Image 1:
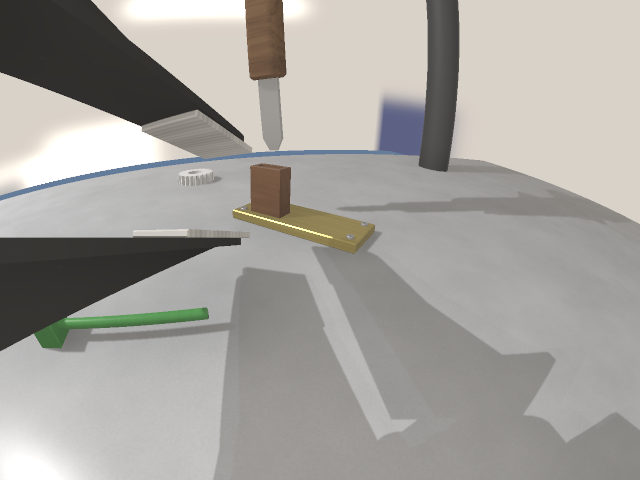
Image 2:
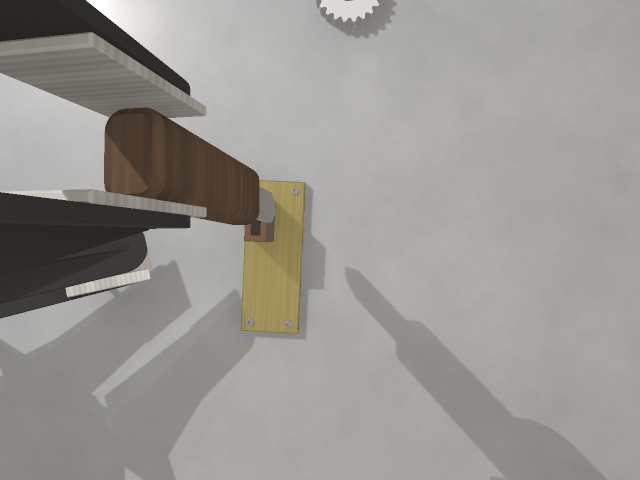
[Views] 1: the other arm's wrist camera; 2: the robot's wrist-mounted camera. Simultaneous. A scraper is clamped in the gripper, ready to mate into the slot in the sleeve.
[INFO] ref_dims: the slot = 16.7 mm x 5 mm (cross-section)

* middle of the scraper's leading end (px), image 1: (274, 150)
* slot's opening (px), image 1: (270, 166)
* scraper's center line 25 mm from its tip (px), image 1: (270, 112)
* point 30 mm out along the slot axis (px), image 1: (271, 117)
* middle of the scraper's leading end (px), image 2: (273, 209)
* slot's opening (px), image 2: (256, 219)
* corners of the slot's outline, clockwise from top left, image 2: (251, 202), (261, 202), (260, 235), (250, 235)
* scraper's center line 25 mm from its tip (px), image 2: (258, 203)
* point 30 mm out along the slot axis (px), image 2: (244, 216)
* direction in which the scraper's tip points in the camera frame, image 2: [0.17, 0.03, 0.99]
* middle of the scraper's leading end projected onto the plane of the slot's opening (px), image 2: (275, 210)
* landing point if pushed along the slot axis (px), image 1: (273, 163)

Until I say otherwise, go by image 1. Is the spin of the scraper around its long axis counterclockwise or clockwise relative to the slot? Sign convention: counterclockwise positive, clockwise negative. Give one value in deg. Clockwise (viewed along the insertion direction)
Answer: 3.3

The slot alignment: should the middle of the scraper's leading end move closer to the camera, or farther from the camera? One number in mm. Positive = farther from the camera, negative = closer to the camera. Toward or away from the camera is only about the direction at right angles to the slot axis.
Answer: -10.8

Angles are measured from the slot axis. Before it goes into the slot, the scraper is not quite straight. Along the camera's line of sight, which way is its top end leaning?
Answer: Toward the camera

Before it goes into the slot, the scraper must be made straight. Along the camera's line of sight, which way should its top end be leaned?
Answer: Away from the camera

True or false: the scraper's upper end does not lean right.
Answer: true

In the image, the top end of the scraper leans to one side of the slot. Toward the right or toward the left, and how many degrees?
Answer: Toward the left, 6.4°

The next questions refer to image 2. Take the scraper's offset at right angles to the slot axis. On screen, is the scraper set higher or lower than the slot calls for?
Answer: higher

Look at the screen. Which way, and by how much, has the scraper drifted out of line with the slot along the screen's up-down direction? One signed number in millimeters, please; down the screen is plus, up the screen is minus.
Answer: -4.4 mm
